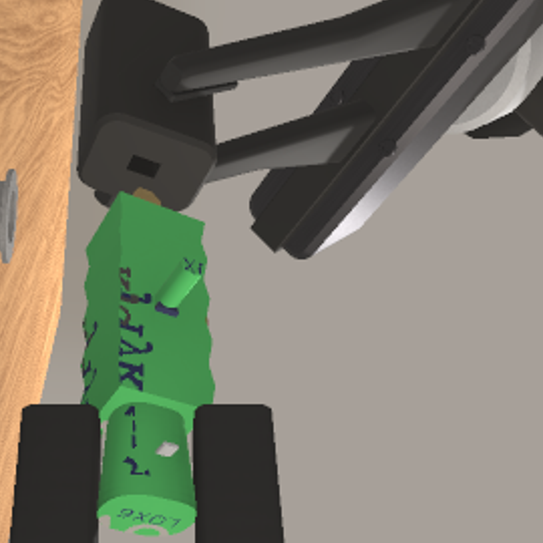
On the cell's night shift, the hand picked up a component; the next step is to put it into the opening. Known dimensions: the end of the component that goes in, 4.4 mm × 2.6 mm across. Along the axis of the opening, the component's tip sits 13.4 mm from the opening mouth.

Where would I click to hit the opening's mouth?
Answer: (143, 166)
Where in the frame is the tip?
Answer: (143, 192)
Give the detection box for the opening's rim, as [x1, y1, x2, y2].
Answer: [126, 154, 161, 178]
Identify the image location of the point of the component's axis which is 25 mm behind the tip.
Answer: (145, 322)
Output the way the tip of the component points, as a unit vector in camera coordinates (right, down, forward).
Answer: [-0.01, -0.85, 0.53]
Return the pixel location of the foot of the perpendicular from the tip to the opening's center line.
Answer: (143, 224)
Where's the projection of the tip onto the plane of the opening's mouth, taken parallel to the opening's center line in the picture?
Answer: (143, 133)
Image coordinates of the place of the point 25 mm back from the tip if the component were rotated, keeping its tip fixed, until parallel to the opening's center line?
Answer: (143, 321)
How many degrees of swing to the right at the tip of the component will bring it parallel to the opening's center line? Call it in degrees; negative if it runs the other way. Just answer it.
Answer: +1
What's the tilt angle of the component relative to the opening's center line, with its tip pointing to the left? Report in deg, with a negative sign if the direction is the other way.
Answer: +1
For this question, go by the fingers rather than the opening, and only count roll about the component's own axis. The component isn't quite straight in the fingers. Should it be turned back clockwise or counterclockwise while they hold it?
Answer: It should be turned back counterclockwise, 26 degrees.
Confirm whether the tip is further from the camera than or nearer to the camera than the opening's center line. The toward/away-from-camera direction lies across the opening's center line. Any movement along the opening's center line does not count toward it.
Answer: nearer
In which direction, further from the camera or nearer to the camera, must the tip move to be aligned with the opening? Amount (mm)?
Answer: further, 6.5 mm
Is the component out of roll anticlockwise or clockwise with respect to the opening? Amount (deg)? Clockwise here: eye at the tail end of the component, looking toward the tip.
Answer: clockwise, 4 degrees
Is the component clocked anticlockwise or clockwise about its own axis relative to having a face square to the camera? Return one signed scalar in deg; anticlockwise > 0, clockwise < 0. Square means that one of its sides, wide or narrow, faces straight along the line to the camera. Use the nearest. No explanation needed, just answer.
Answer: -26
